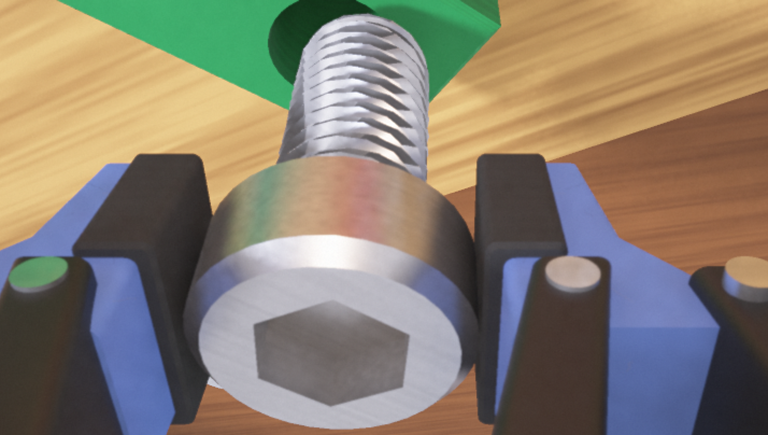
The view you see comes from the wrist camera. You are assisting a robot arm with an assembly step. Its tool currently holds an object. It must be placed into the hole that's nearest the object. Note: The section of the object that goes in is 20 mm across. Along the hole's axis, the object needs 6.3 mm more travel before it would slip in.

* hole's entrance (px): (332, 50)
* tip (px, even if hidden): (365, 70)
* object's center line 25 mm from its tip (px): (353, 172)
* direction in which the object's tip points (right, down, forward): [0.00, -0.70, 0.71]
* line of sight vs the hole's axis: 38 degrees
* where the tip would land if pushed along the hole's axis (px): (366, 44)
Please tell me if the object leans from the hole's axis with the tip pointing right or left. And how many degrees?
3 degrees right
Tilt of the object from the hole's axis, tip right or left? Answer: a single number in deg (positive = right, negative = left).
3
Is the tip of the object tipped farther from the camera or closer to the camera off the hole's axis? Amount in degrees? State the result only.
8 degrees farther
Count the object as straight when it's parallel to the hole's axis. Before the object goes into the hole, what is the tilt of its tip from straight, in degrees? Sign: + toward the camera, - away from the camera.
-8°
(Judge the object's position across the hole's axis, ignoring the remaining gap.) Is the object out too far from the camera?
No
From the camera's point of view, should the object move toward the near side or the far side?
Toward the far side.
